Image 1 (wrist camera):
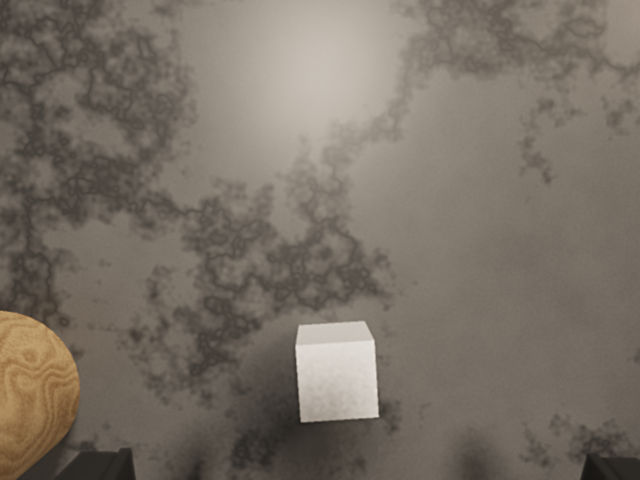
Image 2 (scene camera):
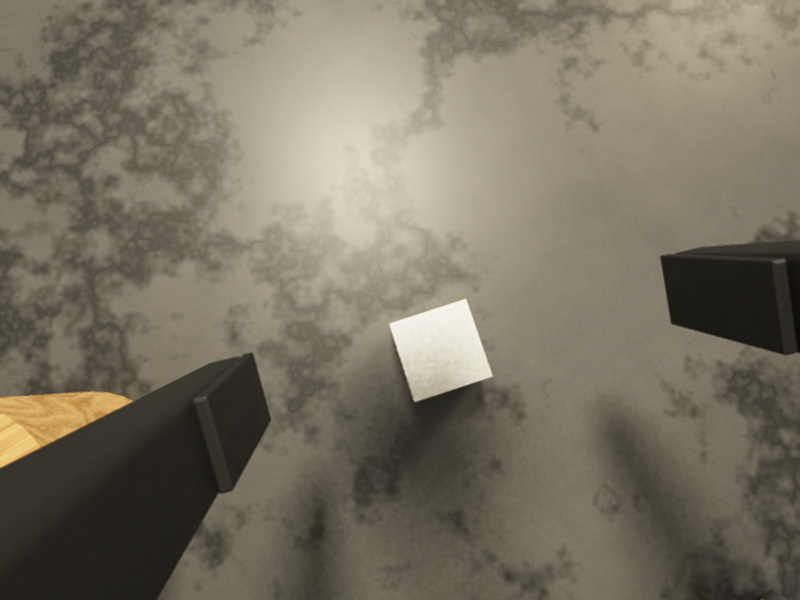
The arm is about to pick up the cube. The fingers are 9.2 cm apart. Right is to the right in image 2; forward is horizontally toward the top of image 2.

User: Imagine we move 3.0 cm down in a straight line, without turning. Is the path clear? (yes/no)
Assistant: yes
